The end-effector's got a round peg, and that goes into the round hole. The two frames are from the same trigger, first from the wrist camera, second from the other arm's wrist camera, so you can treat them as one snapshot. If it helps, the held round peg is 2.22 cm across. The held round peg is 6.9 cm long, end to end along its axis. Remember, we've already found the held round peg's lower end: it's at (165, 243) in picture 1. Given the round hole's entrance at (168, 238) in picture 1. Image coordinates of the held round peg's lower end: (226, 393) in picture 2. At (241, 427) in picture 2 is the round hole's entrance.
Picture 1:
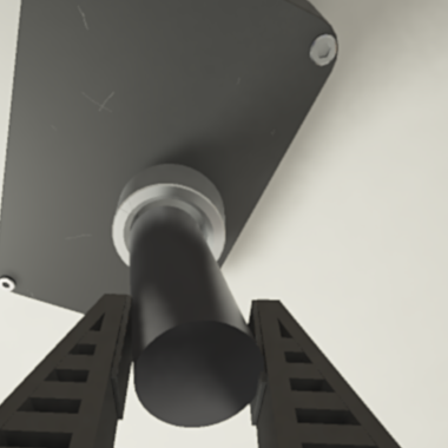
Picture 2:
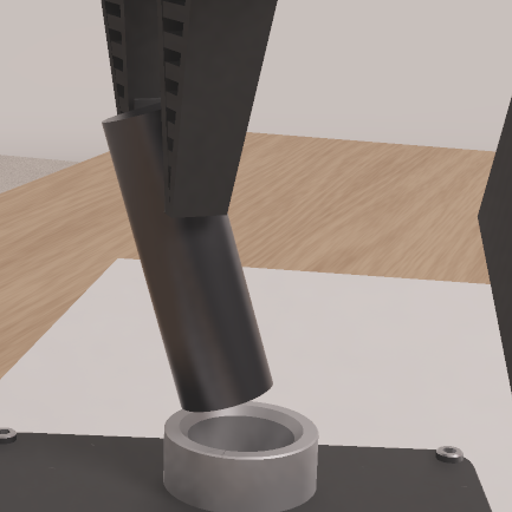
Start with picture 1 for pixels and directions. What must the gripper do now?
Swing the round peg's tail end 6.9° left and 15.1° away from the camera, pivoting on its tip. Shift the round peg 3.8 mm away from the camera. Then guide it straight in.
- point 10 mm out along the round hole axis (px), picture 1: (166, 256)
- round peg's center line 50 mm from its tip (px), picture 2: (170, 188)
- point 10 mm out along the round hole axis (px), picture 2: (242, 387)
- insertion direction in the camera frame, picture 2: [-0.01, 0.97, 0.23]
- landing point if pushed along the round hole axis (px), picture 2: (225, 429)
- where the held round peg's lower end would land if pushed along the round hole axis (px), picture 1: (167, 227)
